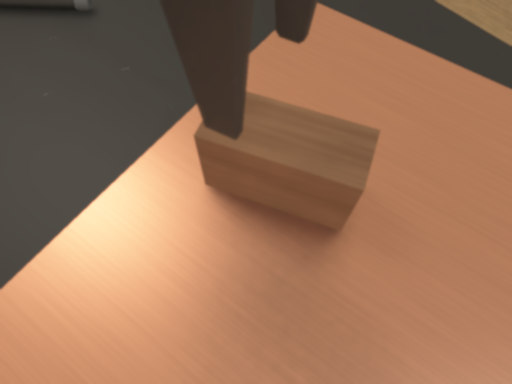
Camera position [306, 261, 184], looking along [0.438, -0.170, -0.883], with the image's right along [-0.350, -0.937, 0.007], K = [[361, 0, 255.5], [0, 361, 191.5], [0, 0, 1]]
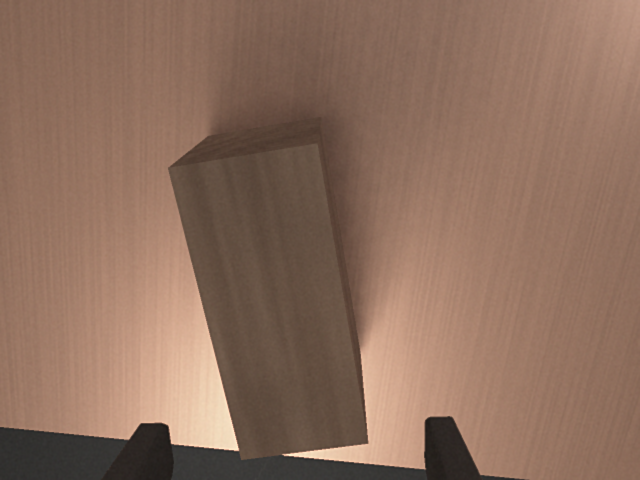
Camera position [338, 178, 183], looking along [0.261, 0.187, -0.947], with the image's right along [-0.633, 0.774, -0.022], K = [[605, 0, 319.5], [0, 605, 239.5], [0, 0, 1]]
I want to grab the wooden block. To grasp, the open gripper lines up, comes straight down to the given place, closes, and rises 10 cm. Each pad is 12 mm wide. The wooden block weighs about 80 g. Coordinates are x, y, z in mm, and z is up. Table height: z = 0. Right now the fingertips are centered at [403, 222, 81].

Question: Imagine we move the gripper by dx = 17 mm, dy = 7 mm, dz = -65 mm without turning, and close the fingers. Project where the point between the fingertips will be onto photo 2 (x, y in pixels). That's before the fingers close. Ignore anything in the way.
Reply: [292, 356]

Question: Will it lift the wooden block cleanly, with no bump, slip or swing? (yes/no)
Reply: yes

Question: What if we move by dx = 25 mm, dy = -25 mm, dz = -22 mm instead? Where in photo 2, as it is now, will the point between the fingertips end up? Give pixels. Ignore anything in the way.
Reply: [156, 394]

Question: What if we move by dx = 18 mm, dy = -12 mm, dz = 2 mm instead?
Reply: [196, 473]

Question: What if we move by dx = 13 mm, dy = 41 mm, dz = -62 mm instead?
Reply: [384, 413]

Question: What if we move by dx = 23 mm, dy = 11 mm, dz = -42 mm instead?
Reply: [285, 420]

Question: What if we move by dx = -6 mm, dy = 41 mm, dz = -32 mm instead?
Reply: [440, 433]

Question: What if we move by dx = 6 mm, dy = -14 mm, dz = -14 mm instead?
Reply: [234, 387]
